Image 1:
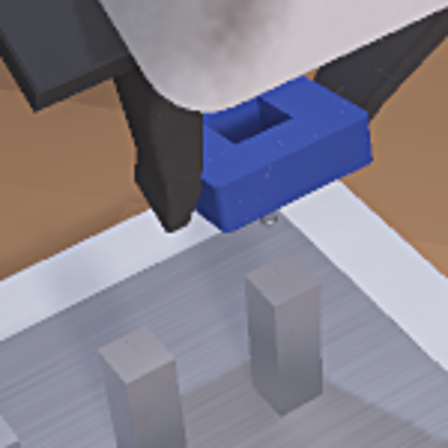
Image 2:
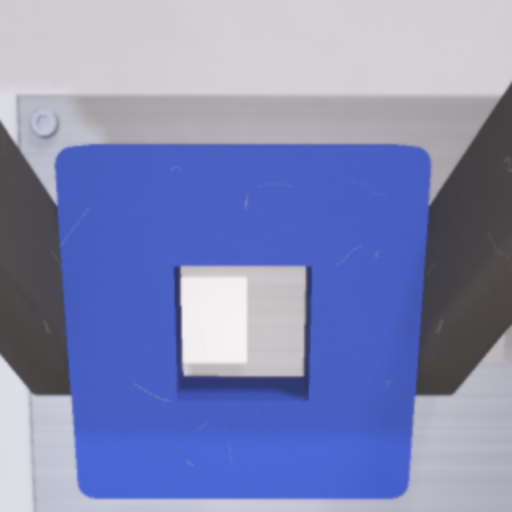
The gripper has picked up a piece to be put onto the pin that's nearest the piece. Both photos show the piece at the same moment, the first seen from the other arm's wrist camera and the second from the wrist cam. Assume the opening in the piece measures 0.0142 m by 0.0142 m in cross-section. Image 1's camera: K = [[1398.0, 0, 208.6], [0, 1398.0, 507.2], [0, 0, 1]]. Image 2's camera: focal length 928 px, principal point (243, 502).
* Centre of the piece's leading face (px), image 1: (254, 165)
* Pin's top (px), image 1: (282, 278)
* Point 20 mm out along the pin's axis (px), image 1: (279, 214)
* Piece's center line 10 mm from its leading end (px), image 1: (246, 123)
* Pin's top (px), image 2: (205, 320)
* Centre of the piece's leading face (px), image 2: (243, 315)
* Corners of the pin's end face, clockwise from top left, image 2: (162, 277), (246, 277), (246, 362), (163, 362)
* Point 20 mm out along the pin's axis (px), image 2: (199, 318)
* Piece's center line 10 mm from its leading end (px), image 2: (243, 333)
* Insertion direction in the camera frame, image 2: [0.00, -0.18, 0.98]
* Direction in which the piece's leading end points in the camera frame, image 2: [0.00, -0.37, 0.93]
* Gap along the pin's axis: 37 mm
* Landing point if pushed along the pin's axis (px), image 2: (243, 319)
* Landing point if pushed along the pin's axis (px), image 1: (261, 290)
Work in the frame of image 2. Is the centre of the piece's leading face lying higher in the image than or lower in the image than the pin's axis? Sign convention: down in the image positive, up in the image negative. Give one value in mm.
0
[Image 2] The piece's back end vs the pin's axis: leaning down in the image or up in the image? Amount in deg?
Down, 11.4°
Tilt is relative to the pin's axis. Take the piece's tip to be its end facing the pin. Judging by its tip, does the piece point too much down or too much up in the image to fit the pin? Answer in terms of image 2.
up
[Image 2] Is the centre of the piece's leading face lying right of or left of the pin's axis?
Right
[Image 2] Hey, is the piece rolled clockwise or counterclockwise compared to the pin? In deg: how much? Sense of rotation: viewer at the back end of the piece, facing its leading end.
0.0°
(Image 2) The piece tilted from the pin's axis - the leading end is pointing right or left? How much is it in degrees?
Right, 0.2°
